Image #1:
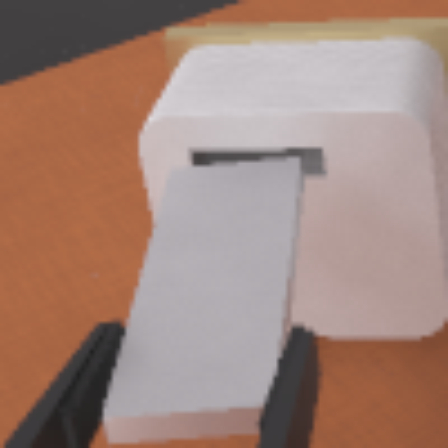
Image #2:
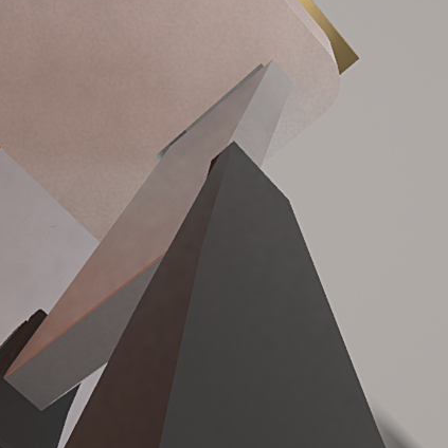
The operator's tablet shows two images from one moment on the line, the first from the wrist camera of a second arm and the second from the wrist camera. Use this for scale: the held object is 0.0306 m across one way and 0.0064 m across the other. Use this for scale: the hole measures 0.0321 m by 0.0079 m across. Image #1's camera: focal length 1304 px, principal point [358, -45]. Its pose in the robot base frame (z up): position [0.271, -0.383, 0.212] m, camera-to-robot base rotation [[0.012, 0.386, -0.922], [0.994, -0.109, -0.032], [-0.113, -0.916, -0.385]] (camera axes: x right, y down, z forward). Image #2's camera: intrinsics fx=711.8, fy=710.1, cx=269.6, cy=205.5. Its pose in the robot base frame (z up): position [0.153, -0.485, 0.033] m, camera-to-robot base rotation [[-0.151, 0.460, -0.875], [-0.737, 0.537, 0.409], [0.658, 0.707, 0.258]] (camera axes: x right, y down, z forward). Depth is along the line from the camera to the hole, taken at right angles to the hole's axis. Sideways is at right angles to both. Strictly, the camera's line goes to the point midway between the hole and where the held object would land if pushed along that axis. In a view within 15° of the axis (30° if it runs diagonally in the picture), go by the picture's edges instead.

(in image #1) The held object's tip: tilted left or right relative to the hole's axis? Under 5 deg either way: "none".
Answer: left
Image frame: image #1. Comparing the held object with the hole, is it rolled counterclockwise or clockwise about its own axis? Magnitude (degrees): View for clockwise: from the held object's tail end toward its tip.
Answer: 0 deg
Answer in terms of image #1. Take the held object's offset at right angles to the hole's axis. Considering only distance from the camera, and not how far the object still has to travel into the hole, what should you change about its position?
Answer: Move it closer to the camera
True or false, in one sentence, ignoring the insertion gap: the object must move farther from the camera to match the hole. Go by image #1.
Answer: False, it must not move farther from the camera.
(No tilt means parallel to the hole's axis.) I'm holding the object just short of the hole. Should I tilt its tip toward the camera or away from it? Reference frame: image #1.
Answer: Toward the camera.
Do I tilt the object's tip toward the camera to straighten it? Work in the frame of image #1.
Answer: Yes.
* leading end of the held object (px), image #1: [237, 173]
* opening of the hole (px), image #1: [257, 164]
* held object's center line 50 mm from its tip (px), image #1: [211, 314]
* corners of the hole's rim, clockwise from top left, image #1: [188, 150], [322, 148], [327, 177], [194, 179]
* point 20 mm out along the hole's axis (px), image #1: [237, 213]
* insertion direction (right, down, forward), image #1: [0.15, -0.40, 0.91]
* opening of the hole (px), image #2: [218, 124]
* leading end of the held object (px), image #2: [229, 115]
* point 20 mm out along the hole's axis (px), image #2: [208, 151]
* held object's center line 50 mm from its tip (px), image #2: [169, 219]
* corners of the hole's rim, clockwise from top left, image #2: [154, 156], [261, 63], [285, 90], [178, 181]
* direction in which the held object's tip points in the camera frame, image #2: [0.13, -0.43, 0.89]
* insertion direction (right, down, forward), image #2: [0.03, -0.37, 0.93]
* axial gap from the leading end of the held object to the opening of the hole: 3 mm
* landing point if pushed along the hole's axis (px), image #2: [231, 111]
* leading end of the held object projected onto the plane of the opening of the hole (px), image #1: [241, 165]
